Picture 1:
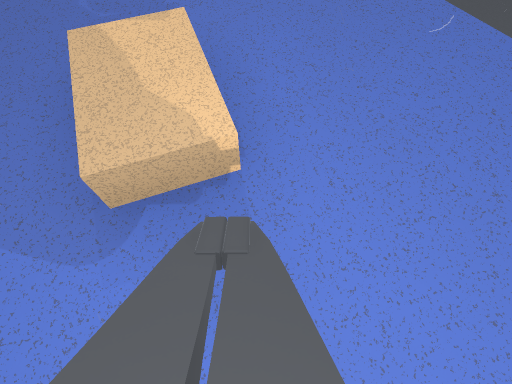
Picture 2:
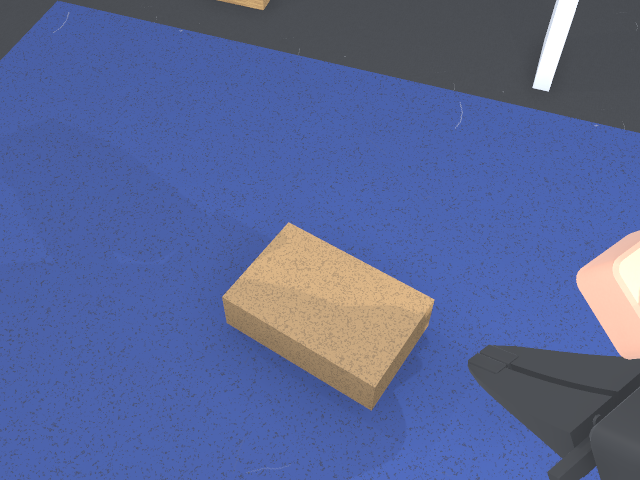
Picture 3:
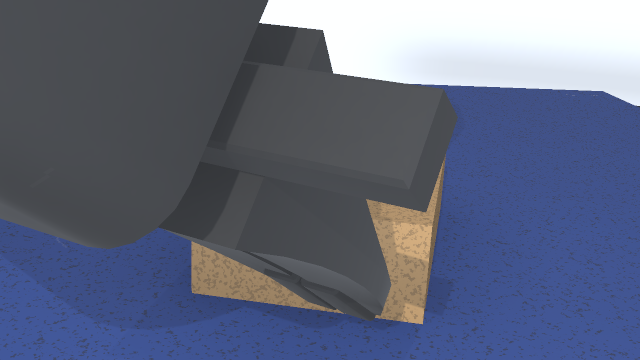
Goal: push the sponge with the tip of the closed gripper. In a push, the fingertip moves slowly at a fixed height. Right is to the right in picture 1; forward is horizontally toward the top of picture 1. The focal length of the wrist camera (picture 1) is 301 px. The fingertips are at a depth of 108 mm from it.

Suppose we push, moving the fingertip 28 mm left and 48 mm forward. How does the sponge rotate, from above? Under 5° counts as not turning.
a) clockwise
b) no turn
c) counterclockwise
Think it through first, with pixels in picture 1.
The push goes from (227, 224) to (169, 122).
In picture 1, it goes mostly up.
The center of mass is at (150, 97). Projected to the push's height, it's at (145, 83).
The push's line passes through the center of mass.
Pushing up, through the center of mass, slides it with almost no turn.
Answer: b
